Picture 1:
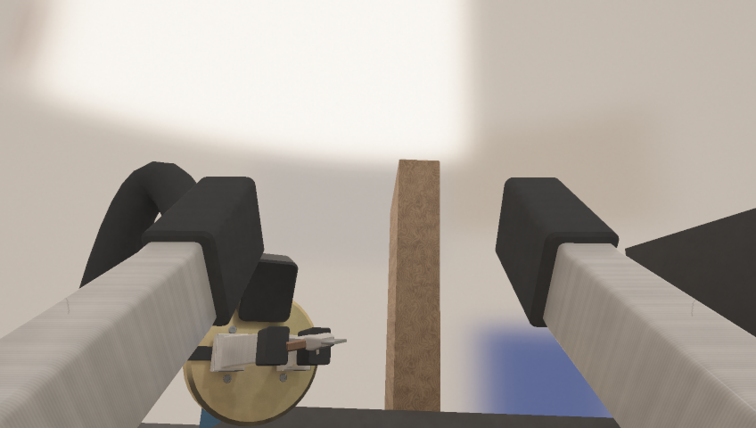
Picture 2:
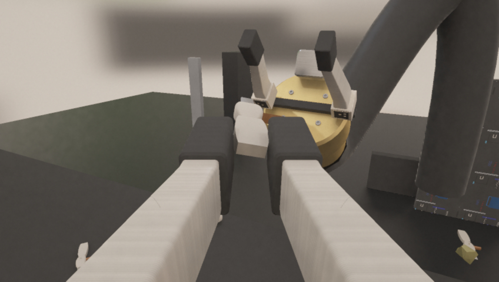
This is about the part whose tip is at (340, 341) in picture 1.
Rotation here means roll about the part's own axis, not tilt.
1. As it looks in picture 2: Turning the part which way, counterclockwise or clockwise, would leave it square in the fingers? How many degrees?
counterclockwise, 11 degrees
